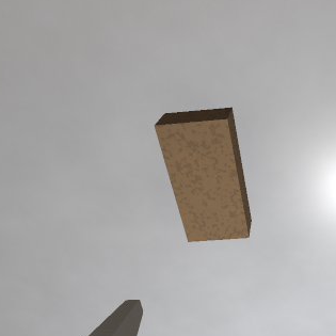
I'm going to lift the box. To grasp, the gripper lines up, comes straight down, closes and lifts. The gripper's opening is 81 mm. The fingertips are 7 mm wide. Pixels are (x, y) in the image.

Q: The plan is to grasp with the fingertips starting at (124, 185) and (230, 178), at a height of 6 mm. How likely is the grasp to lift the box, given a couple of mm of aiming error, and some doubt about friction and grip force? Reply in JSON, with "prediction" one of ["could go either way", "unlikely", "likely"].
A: {"prediction": "unlikely"}
